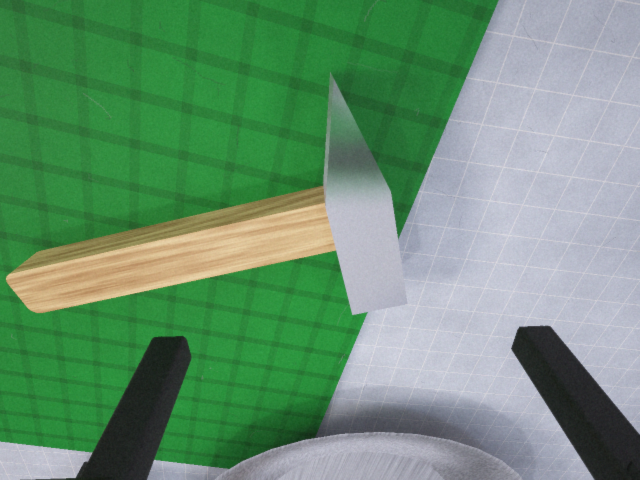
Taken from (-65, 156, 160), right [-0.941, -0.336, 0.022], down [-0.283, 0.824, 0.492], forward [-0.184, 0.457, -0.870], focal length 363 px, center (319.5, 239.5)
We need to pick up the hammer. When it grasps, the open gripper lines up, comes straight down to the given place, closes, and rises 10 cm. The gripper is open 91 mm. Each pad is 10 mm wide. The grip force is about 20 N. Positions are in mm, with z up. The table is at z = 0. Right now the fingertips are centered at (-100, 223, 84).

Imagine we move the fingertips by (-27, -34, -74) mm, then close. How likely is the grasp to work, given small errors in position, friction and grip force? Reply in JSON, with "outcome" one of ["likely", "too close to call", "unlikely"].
{"outcome": "too close to call"}

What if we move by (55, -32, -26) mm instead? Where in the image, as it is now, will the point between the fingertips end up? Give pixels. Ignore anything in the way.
(203, 144)

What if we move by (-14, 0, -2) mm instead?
(394, 345)

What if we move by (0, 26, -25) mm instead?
(319, 338)

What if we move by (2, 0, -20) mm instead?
(341, 293)

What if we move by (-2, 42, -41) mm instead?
(310, 338)

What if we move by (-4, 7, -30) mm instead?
(347, 295)

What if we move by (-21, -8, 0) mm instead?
(429, 335)

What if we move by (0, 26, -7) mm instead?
(320, 378)
